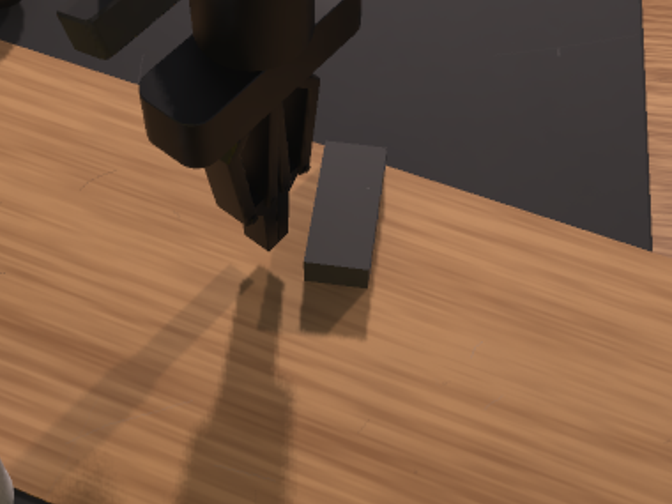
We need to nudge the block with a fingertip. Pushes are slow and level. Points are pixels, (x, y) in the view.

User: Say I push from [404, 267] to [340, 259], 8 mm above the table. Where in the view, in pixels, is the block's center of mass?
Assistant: [346, 213]

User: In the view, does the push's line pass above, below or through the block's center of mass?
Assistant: Below it

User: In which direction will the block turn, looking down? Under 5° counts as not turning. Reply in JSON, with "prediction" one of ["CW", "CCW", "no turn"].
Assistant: {"prediction": "CW"}
